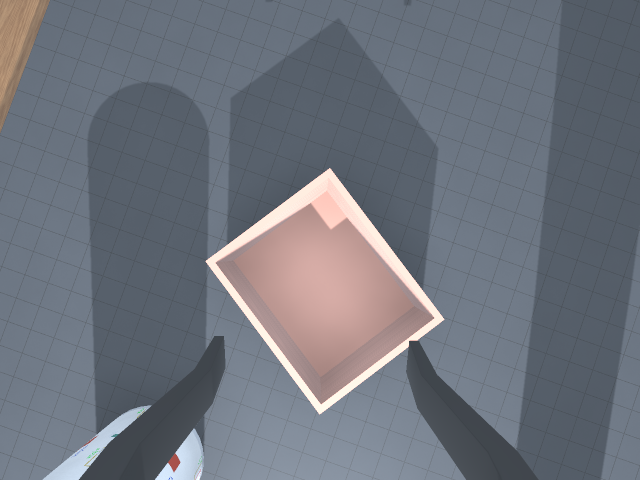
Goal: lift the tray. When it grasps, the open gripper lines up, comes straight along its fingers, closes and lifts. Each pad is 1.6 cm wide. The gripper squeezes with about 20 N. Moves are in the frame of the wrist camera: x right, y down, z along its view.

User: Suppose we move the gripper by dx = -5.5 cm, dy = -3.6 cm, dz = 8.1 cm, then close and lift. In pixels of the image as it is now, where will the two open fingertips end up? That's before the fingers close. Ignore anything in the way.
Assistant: [166, 261] and [293, 264]

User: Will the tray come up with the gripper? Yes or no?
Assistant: Yes

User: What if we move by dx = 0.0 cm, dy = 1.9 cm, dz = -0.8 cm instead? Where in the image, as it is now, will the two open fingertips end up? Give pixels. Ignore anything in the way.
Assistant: [220, 402] and [411, 407]

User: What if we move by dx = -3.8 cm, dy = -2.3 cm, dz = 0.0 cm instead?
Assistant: [138, 299] and [320, 303]

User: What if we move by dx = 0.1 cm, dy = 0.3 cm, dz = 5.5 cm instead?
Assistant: [247, 331] and [389, 335]

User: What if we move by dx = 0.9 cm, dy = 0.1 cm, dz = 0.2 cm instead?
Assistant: [246, 353] and [426, 357]

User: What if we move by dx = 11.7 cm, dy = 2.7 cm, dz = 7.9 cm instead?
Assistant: [439, 361] and [568, 364]

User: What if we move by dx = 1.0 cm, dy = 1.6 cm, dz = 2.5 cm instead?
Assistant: [254, 371] and [416, 375]

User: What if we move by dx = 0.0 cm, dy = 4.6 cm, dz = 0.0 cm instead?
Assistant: [224, 456] and [407, 460]
